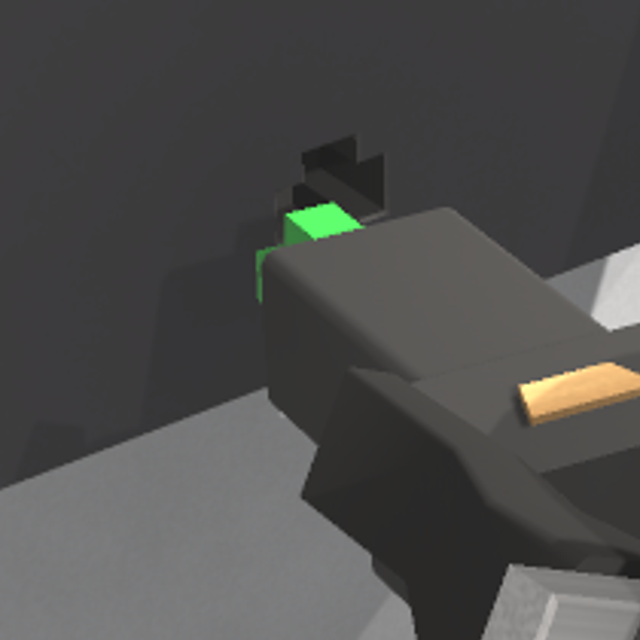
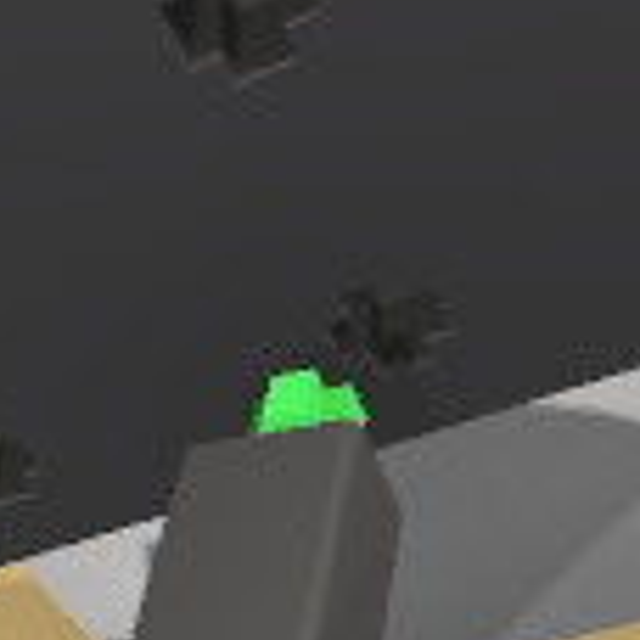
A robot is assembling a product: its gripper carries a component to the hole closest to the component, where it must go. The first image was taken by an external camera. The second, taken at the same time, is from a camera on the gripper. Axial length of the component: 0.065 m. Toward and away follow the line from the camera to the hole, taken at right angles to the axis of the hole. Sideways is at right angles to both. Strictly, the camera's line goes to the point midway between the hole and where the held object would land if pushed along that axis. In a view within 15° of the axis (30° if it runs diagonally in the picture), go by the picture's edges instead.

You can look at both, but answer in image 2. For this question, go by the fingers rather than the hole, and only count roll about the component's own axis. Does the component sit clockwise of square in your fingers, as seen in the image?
No
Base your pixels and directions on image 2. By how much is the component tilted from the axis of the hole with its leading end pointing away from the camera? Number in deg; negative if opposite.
+2
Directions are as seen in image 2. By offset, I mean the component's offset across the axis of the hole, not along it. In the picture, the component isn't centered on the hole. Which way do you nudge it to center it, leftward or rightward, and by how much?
Rightward, 9 mm
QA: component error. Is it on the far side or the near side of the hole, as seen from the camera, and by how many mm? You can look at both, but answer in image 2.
Far side, 2 mm
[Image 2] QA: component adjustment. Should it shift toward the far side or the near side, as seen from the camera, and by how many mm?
Near side, 2 mm
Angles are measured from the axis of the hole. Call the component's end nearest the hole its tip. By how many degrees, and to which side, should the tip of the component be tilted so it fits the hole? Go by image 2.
10° to the left
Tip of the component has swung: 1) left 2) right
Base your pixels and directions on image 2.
2
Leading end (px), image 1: (309, 261)
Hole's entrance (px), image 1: (332, 202)
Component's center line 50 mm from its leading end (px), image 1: (559, 471)
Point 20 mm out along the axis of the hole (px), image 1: (454, 284)
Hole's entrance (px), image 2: (388, 329)
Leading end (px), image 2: (312, 408)
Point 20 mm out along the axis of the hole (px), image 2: (396, 461)
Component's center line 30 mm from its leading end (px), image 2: (263, 620)
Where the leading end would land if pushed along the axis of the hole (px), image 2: (310, 350)
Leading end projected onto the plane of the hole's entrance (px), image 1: (254, 223)
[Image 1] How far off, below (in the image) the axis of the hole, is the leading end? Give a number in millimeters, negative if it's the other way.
+6
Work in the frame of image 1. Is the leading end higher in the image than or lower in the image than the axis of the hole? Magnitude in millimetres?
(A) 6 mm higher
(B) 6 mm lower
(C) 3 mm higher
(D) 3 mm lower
B
